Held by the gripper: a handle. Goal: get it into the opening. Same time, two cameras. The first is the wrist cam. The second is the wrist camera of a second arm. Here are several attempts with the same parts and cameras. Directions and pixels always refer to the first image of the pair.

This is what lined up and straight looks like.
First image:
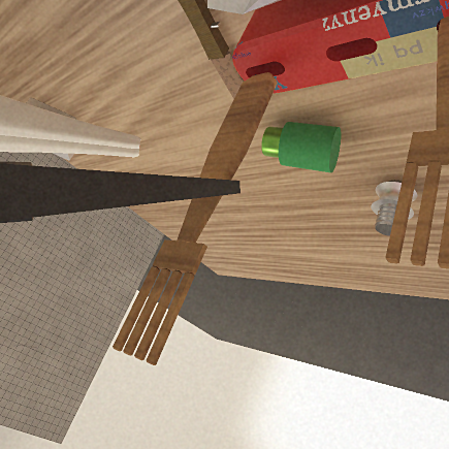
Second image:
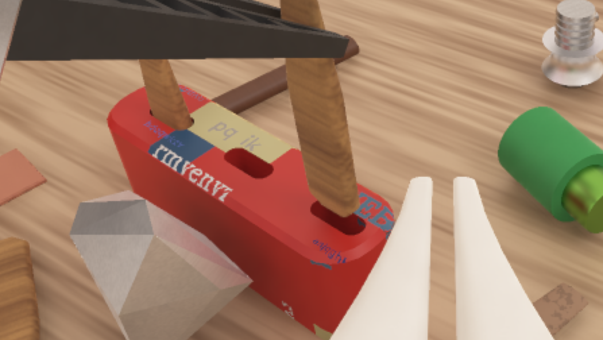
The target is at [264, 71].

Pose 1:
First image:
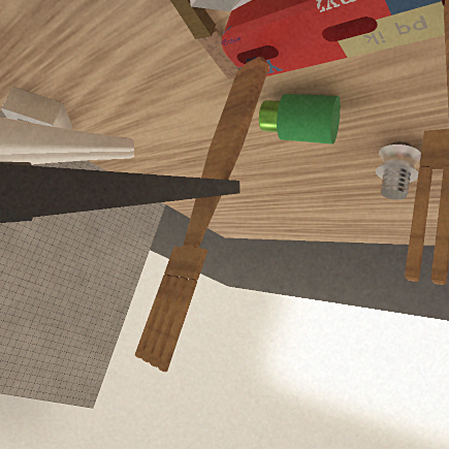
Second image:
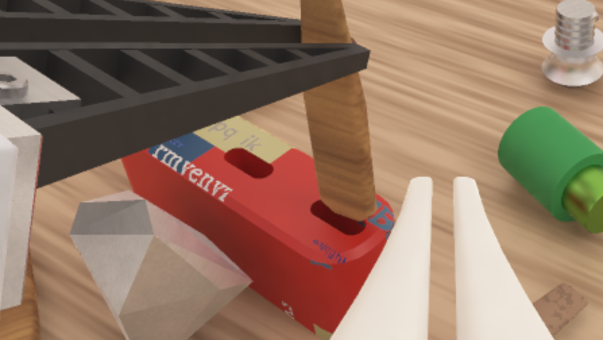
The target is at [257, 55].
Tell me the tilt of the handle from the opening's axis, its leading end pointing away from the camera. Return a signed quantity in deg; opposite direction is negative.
-1
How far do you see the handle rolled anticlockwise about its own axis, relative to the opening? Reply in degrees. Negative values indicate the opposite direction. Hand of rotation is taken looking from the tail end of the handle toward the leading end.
13
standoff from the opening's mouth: 0.9 mm

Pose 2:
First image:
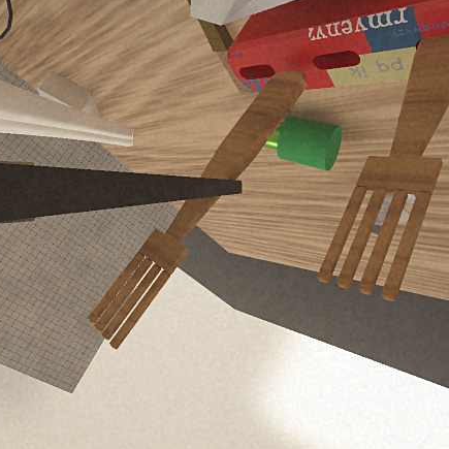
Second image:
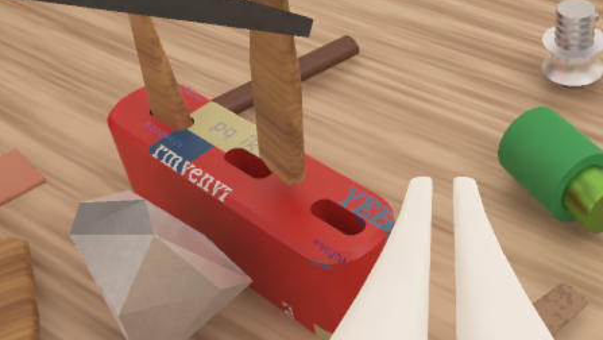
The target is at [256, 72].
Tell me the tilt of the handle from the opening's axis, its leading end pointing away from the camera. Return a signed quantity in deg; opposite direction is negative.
-8
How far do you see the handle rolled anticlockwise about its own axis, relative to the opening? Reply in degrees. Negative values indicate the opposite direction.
-4
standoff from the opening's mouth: 4.1 mm

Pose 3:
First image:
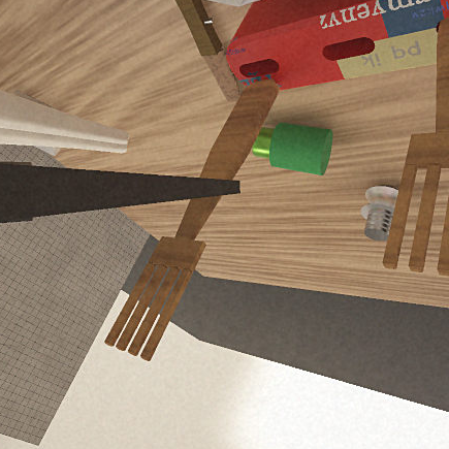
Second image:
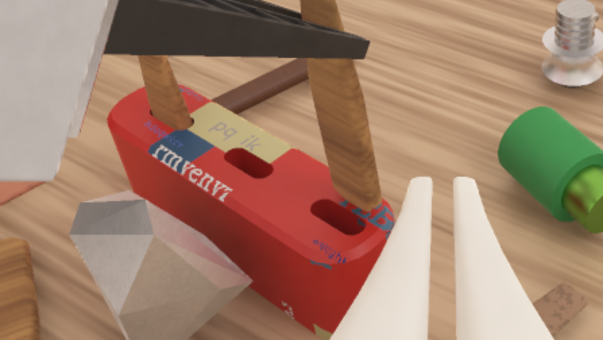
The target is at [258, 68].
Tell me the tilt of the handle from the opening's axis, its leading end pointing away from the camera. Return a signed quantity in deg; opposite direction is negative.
2
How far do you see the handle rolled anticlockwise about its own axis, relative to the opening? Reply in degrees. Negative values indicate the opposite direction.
-1
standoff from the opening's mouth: 0.2 mm

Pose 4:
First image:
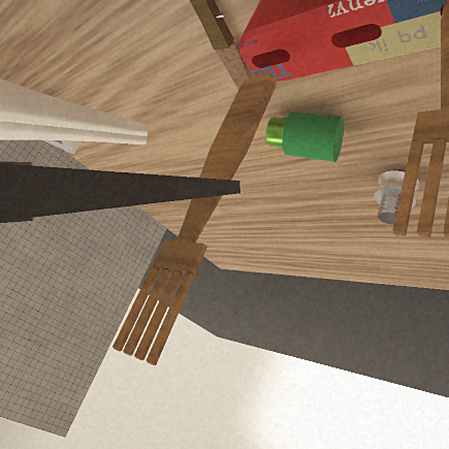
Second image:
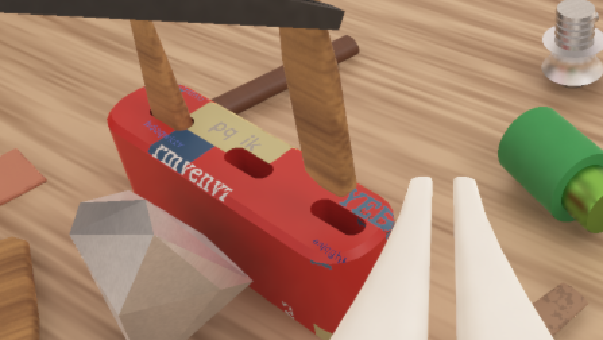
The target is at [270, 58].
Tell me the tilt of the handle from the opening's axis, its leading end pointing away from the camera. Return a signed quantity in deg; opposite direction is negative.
0
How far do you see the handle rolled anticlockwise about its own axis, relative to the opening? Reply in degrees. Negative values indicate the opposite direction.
0
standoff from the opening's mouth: 11.0 mm
